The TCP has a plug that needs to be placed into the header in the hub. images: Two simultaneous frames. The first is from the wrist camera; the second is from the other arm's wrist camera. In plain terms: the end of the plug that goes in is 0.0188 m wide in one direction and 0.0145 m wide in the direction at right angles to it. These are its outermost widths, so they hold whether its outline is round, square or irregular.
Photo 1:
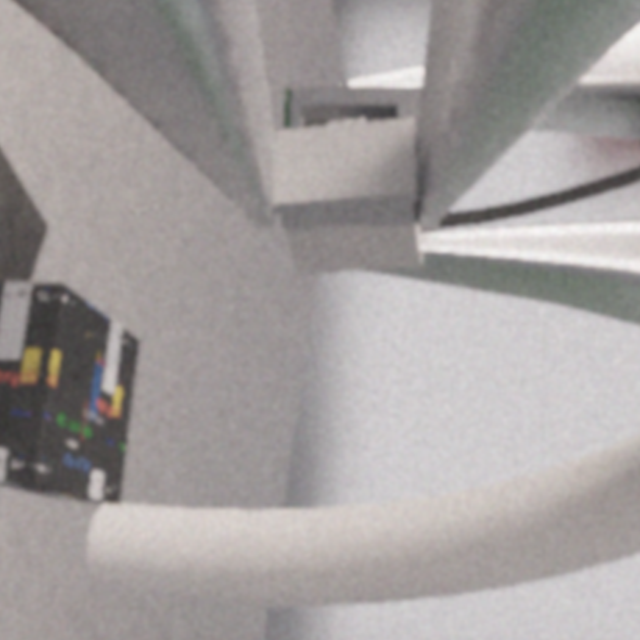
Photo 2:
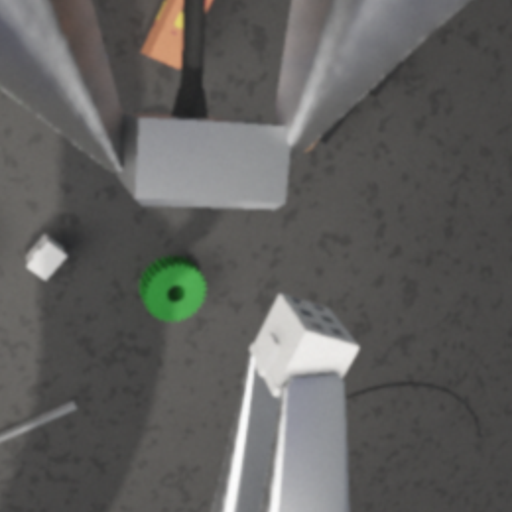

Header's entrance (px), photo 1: (349, 136)
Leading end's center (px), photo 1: (360, 235)
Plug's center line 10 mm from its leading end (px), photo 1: (350, 192)
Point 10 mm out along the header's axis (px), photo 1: (349, 110)
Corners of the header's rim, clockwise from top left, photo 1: (301, 105), (397, 104), (399, 169), (300, 170)
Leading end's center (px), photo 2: (318, 318)
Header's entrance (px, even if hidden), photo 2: (184, 193)
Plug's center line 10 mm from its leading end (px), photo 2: (300, 354)
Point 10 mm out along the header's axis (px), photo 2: (182, 240)
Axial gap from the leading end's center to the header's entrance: 27.6 mm
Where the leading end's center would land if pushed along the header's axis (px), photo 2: (332, 200)
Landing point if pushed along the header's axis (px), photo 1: (358, 294)
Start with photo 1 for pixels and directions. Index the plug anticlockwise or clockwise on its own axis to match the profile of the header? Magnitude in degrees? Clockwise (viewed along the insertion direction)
0.6 deg anticlockwise
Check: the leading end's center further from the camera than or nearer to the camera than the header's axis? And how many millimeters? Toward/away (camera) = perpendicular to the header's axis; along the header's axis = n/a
33.1 mm nearer
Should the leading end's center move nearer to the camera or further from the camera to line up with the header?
Further
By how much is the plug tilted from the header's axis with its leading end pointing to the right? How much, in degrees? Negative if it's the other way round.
+8.6
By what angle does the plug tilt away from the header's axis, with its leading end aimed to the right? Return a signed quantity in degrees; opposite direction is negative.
+8.6
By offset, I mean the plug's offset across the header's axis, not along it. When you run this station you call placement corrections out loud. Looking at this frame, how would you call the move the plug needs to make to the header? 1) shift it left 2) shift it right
1
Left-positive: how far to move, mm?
2.0 mm
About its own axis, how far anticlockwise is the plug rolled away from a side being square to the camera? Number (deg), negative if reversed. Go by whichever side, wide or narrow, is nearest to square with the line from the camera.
-10.1
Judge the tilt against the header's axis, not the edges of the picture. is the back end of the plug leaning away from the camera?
yes
